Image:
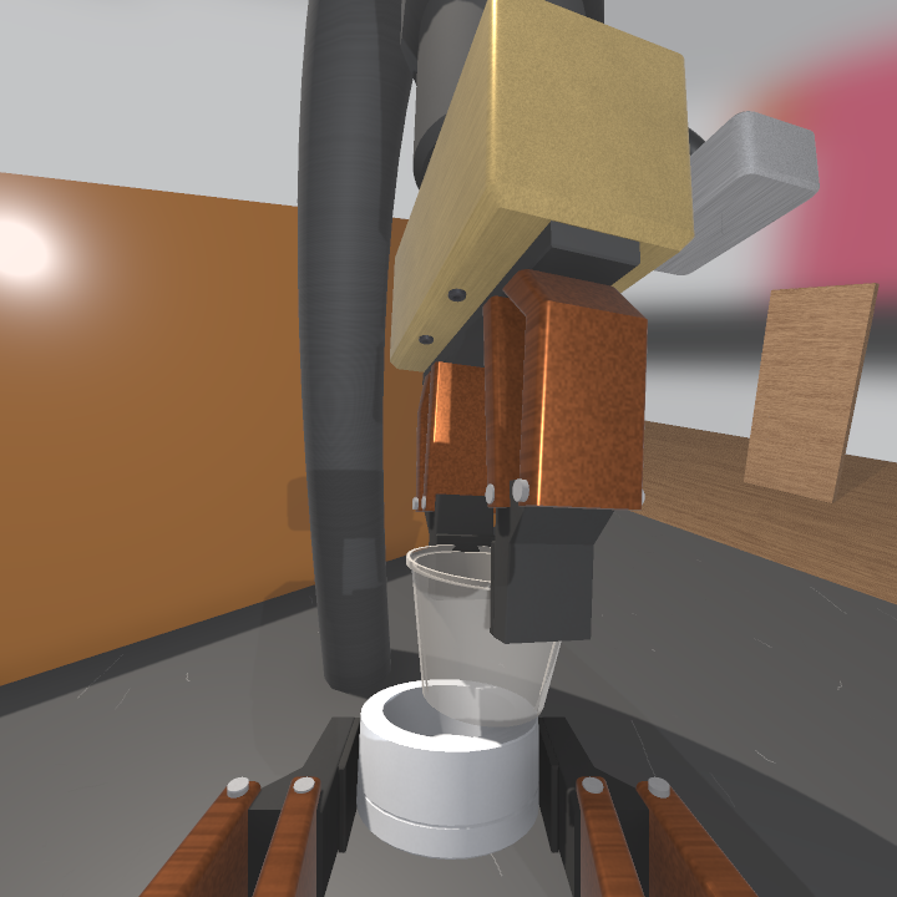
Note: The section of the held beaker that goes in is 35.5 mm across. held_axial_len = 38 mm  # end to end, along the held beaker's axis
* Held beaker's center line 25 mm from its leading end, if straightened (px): [483, 604]
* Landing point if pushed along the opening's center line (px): [482, 710]
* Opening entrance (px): [449, 708]
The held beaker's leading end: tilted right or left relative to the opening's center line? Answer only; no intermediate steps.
Left
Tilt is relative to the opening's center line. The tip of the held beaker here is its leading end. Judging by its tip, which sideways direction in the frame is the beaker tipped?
Left
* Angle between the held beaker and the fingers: 8°
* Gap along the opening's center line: 4.9 mm
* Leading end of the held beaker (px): [482, 692]
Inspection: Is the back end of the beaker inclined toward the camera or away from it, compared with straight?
The back end is inclined 7° toward the camera.
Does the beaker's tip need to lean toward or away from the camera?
It needs to lean toward the camera.
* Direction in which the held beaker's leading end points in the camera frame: [-0.09, 1.00, -0.03]
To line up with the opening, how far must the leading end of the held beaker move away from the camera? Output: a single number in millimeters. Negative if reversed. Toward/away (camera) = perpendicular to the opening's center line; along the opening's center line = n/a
+1.0
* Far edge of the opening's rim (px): [451, 685]
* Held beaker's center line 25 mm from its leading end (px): [489, 607]
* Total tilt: 8°
